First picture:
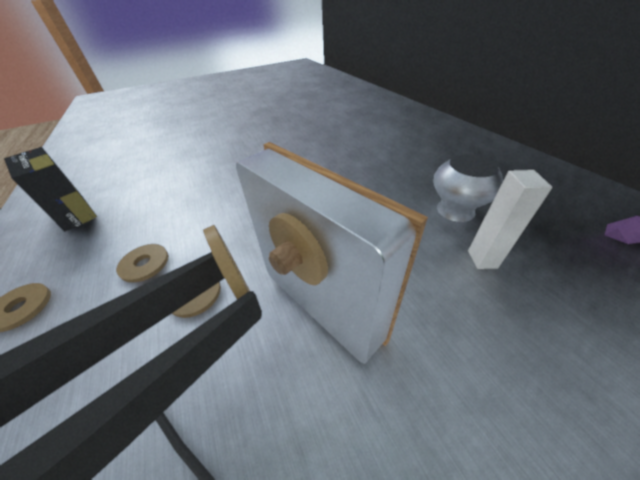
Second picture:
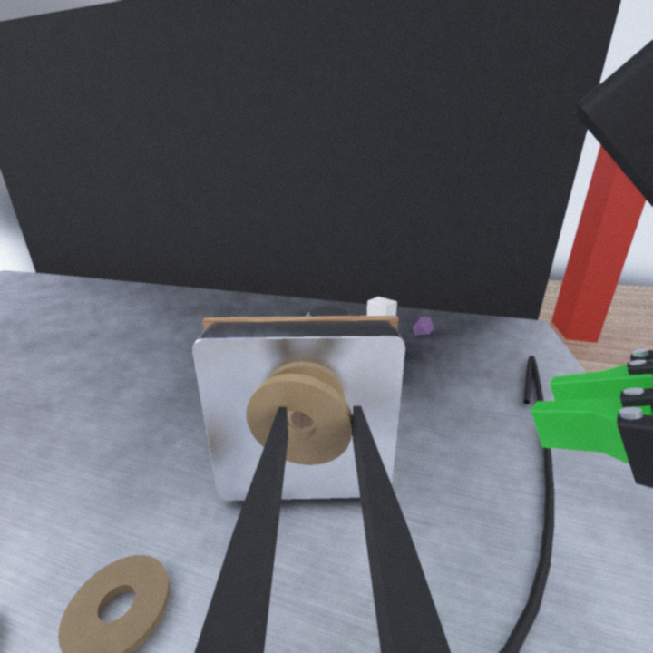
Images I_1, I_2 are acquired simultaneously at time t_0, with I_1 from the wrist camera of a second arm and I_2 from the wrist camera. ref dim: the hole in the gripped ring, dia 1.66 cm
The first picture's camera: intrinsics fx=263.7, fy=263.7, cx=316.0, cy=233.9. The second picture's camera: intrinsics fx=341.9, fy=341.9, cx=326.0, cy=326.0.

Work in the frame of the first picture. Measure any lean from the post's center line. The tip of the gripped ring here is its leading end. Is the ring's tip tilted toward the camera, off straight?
Yes.
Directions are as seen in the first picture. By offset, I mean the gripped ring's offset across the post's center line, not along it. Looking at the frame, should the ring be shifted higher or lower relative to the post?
Lower
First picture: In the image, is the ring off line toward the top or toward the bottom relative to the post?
Toward the top
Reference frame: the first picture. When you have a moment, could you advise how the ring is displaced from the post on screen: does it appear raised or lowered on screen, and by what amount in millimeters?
Raised, 10 mm
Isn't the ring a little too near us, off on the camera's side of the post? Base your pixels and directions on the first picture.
Yes
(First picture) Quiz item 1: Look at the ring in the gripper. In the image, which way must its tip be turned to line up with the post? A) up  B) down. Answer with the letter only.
A
